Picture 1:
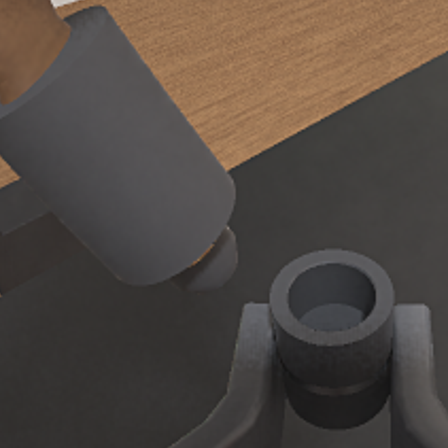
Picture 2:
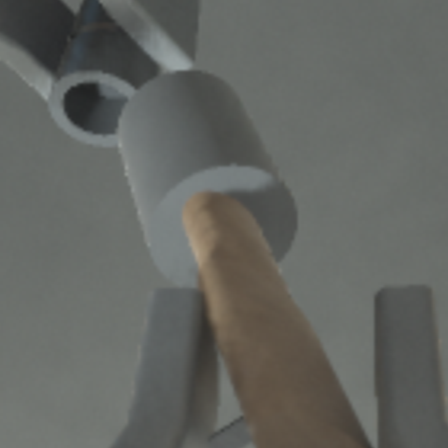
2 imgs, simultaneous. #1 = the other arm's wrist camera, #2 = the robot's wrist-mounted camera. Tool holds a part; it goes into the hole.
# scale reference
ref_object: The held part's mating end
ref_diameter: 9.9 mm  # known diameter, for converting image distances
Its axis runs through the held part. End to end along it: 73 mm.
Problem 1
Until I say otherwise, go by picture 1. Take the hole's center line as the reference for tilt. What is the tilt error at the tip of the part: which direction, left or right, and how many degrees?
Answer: Right, 24°
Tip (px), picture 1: (212, 268)
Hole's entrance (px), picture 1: (331, 294)
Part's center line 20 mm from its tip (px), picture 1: (113, 158)
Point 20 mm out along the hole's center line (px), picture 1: (324, 176)
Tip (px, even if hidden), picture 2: (170, 98)
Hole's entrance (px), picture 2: (97, 110)
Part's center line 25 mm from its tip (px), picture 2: (207, 191)
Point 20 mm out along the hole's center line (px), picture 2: (70, 207)
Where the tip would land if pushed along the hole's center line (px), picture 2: (174, 77)
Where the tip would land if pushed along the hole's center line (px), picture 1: (218, 292)
